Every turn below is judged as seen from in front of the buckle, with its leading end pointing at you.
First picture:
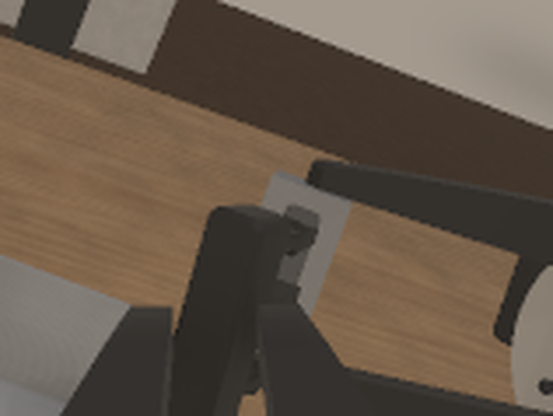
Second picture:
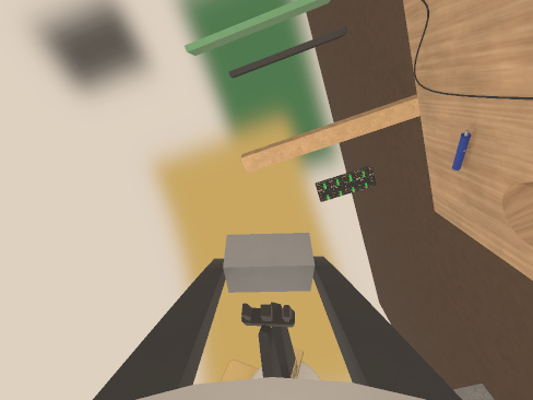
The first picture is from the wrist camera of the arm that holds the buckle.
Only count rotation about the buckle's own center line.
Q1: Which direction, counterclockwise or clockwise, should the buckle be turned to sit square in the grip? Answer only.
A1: clockwise
